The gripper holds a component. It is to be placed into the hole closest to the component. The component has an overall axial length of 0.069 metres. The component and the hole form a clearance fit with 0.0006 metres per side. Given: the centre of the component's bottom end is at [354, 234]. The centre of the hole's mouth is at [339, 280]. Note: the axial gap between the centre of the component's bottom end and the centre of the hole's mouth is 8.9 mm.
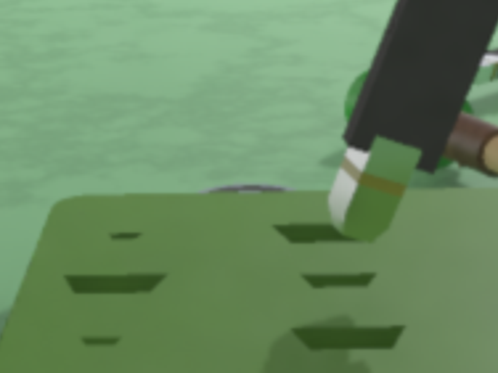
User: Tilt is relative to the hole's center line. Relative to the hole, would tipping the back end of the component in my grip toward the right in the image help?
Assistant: No

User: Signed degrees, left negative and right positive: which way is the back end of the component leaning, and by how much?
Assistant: +21°

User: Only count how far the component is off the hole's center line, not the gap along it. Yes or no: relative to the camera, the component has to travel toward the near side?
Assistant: No

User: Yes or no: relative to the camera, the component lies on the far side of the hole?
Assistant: No

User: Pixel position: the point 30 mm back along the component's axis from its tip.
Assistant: [432, 48]

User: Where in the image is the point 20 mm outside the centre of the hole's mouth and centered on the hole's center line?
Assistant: [340, 155]

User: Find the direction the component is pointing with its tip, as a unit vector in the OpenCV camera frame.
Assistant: [-0.33, 0.82, 0.47]

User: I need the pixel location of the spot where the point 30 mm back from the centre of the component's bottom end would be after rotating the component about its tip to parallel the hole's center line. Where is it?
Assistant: [358, 33]

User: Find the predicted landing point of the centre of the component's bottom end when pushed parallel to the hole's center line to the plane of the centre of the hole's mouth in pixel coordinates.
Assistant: [353, 290]

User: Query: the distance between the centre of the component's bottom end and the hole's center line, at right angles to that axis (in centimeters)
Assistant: 0.54 cm
